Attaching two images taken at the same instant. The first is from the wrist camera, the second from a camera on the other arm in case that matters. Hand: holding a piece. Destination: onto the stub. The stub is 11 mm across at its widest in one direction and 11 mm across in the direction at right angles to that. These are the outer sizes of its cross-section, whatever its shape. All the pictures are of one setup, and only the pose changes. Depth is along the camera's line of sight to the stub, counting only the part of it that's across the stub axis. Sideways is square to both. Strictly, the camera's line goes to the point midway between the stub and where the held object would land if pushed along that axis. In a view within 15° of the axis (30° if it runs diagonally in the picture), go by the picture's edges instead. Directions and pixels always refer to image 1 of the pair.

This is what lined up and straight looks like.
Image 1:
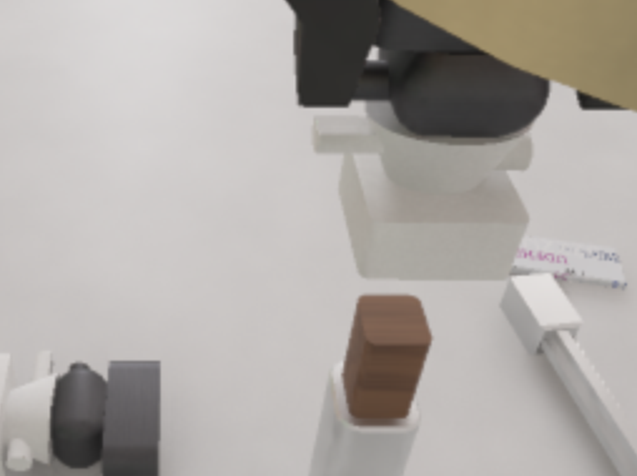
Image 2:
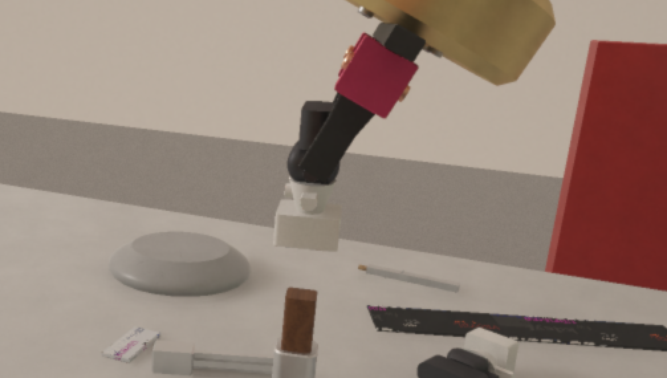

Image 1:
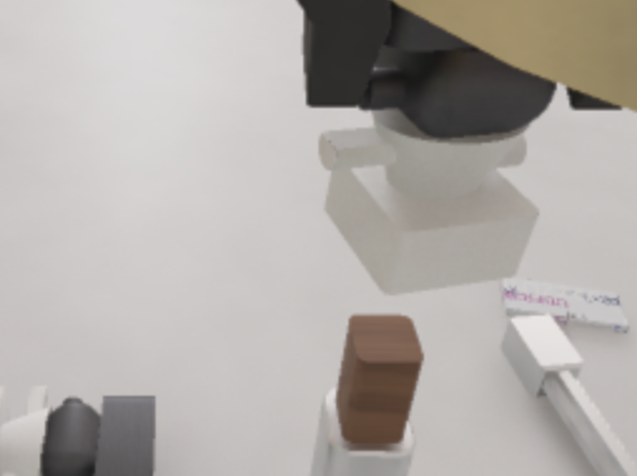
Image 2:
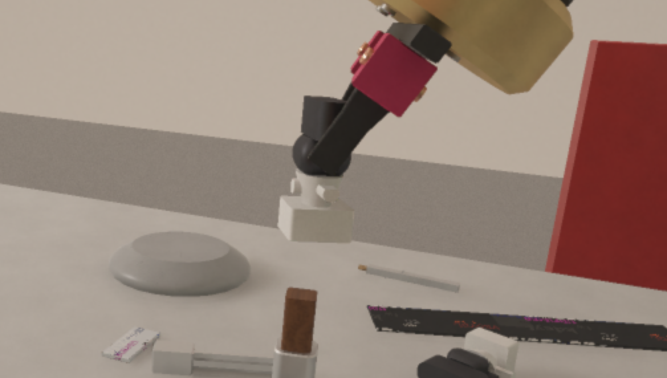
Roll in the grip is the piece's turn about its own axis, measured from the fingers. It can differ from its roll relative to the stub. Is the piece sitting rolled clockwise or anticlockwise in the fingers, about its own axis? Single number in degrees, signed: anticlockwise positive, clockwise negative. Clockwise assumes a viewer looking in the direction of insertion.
15
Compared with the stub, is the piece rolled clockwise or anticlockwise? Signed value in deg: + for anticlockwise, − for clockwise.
16
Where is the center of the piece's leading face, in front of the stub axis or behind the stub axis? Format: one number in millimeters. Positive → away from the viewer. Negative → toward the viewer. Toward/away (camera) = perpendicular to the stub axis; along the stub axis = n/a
-1.7
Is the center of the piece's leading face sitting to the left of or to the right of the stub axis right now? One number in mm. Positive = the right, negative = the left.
1.3
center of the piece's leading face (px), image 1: [415, 240]
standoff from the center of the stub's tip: 22.3 mm
